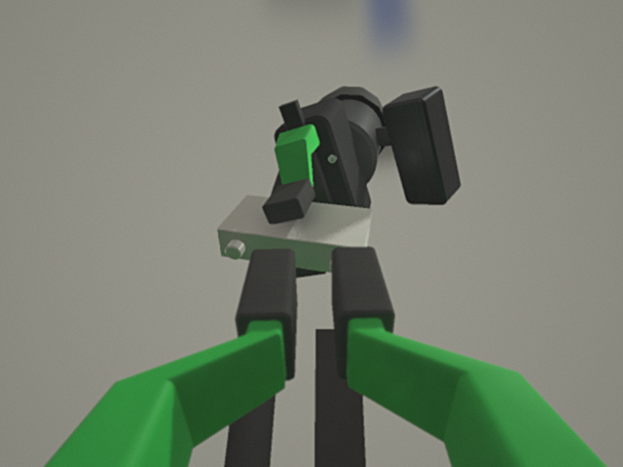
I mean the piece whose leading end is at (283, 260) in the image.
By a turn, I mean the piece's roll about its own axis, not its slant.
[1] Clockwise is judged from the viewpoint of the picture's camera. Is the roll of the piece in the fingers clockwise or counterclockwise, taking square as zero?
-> Clockwise
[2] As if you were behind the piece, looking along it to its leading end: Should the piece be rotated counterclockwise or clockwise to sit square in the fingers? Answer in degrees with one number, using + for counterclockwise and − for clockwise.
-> -20
